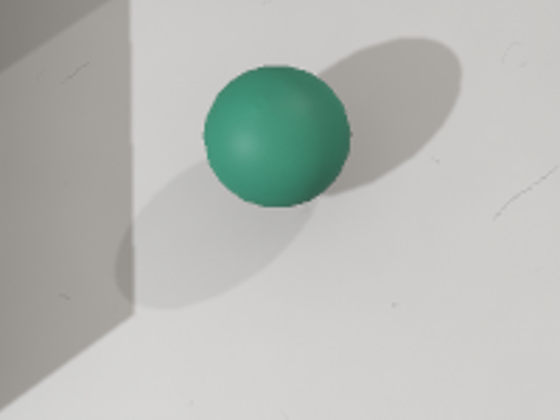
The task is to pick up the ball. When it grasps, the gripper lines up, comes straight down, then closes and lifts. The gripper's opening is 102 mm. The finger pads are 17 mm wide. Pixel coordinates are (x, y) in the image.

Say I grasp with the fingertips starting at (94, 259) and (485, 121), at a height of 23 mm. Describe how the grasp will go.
It slips out of the fingers as they lift.
